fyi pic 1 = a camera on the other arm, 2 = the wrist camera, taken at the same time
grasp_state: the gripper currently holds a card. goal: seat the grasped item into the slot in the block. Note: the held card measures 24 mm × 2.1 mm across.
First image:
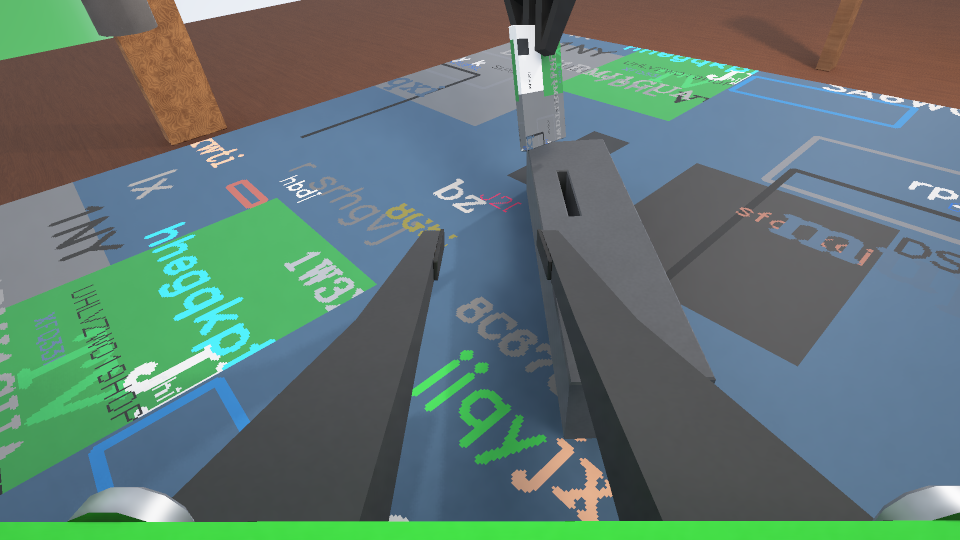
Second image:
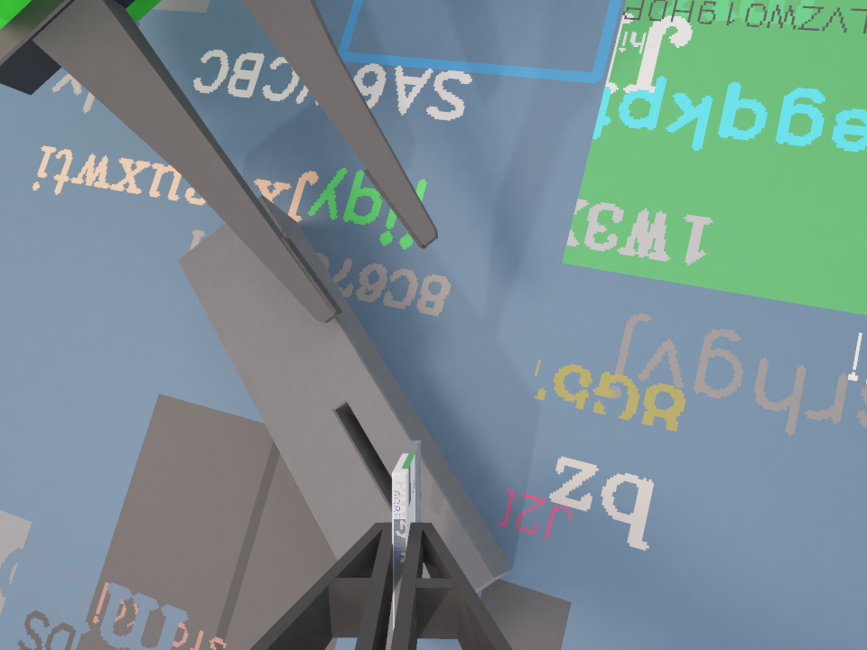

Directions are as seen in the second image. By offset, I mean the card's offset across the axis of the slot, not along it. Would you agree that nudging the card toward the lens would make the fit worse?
Yes

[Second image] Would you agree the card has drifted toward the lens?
Yes

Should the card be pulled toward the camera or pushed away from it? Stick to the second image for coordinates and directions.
pushed

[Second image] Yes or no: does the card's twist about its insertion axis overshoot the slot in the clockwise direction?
Yes

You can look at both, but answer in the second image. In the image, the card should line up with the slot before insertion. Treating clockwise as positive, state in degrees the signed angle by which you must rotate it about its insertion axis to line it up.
-35°

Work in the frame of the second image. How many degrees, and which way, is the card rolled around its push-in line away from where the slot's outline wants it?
35° clockwise.

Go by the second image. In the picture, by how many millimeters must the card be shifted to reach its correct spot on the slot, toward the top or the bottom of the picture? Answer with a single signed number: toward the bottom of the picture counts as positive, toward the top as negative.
-9 mm

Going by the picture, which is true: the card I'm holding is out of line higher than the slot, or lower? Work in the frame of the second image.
lower

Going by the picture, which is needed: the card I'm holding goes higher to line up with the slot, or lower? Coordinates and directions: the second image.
higher

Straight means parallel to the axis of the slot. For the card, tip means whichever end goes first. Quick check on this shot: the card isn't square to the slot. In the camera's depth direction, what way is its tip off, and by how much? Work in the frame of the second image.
Away from the camera, 15°

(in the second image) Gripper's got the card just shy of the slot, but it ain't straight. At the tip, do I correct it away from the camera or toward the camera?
Toward

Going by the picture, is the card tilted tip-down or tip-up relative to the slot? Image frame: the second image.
tip-up

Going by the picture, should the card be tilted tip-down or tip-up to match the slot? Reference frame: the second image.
tip-down

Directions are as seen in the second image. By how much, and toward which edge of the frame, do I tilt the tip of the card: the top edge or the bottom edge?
12° toward the bottom edge
